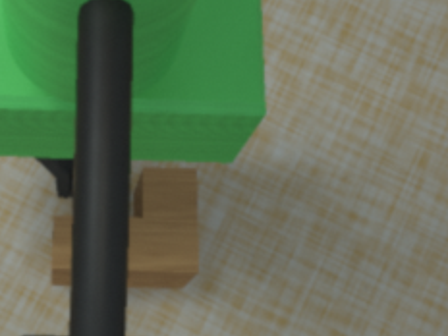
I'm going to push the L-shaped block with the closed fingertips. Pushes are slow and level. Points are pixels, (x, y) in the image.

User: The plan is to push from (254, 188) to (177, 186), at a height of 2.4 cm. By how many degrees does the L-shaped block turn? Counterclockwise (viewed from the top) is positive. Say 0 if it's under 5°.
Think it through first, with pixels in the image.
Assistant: In the image, it goes mostly left.
The center of mass is at (132, 240). Projected to the push's height, it's at (135, 235).
The push's line passes above the center of mass.
Pushing left, above the center of mass, turns it counterclockwise.
Answer: 14
